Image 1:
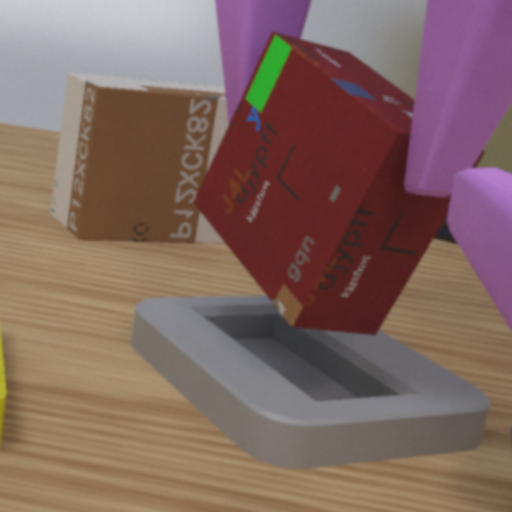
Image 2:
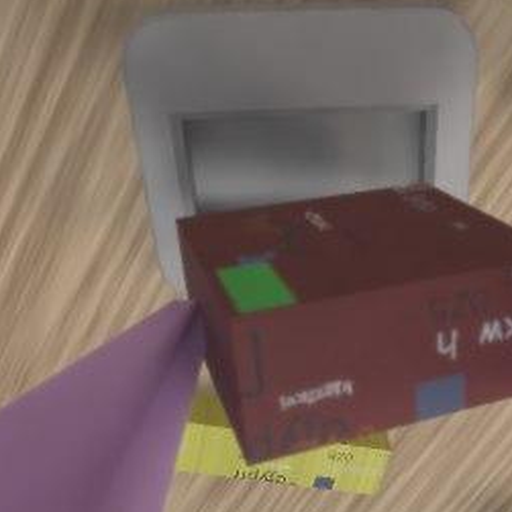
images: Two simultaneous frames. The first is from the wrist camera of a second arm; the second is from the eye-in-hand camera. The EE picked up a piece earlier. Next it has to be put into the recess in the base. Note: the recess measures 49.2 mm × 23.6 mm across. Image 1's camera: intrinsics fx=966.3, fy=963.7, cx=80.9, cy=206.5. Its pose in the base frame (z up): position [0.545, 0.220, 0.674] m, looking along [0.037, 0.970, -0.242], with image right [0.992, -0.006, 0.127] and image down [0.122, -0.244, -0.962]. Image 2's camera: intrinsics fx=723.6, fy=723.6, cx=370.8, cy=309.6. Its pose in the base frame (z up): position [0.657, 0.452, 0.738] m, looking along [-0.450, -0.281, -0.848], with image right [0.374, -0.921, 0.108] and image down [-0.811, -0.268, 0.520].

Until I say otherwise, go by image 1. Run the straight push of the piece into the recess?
Not yet. Swing the piece's back end 15.4° left and 8.2° to the far side, pivoting on its leading end. Shift the piece 7.3 mm right and 4.9 mm to the far side. Then slide it straight in.
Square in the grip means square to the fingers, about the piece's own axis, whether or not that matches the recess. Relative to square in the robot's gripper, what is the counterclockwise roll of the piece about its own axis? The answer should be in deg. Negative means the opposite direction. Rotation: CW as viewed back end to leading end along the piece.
0.6
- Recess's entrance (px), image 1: (296, 346)
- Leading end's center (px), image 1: (278, 265)
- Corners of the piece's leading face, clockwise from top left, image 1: (192, 203), (267, 215), (375, 336), (291, 327)
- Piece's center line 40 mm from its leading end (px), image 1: (360, 107)
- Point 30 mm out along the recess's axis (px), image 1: (320, 223)
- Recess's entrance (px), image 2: (308, 174)
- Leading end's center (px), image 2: (311, 255)
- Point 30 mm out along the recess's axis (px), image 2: (315, 237)
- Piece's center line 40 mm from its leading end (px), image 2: (395, 342)
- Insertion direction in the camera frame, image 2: [-0.11, -0.52, 0.85]
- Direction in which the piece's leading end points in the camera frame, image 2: [-0.37, -0.37, 0.85]
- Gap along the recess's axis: 19.8 mm
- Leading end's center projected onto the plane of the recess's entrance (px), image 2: (308, 213)
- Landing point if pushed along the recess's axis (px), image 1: (262, 346)
